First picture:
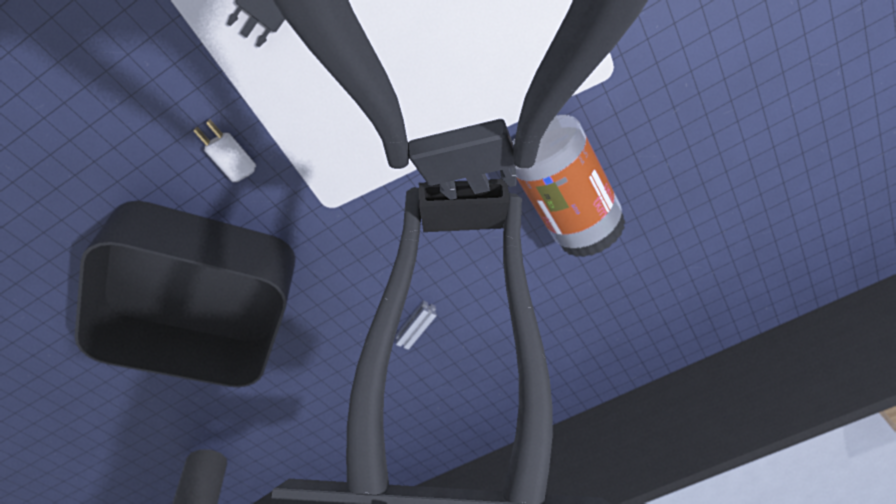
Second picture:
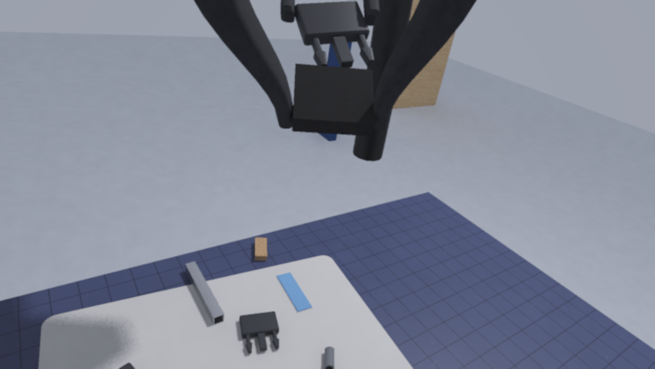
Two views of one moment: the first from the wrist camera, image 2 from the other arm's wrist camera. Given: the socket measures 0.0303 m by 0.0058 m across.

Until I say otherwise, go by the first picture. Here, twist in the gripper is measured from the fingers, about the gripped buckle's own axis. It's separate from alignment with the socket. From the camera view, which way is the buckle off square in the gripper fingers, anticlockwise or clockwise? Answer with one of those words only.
anticlockwise
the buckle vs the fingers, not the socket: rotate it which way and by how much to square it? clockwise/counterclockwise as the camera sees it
clockwise, 6°
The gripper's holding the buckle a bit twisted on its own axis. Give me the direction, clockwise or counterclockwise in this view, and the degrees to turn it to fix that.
Clockwise, 6°
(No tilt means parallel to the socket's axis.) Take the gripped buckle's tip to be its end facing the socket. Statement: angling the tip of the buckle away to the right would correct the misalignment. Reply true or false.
false
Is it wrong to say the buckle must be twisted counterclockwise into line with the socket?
Yes
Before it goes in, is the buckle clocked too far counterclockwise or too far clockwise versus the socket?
counterclockwise
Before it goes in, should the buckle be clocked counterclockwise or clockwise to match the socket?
clockwise
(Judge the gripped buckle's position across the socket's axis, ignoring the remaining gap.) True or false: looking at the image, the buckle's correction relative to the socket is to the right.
False
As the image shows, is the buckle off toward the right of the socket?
Yes
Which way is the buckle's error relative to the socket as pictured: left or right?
Right
